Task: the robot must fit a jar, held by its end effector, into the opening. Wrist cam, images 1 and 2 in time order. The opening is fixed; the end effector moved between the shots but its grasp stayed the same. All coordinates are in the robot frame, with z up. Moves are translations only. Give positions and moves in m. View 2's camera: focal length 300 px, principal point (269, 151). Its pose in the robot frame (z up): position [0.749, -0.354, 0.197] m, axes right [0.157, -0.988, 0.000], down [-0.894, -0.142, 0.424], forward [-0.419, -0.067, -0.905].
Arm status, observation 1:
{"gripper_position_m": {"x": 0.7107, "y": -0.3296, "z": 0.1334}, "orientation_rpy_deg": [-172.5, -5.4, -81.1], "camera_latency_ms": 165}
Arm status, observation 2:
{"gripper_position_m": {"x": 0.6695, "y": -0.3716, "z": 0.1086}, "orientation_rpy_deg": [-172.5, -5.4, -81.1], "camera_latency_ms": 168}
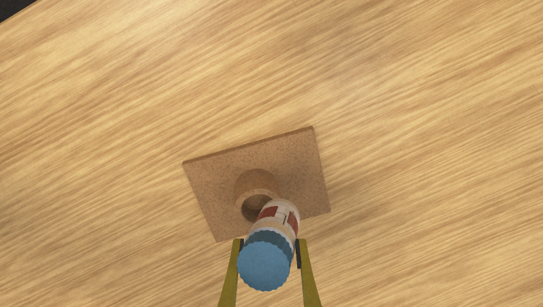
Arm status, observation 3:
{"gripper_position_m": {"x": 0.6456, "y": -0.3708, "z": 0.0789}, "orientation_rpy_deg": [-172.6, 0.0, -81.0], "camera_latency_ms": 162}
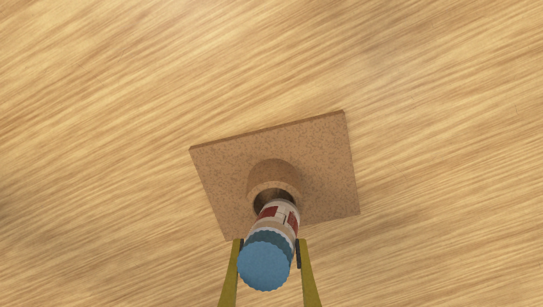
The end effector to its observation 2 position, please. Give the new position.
{"x": 0.6695, "y": -0.3716, "z": 0.1086}
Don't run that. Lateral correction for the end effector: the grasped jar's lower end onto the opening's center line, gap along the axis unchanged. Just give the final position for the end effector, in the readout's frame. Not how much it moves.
{"x": 0.6500, "y": -0.3660, "z": 0.0789}
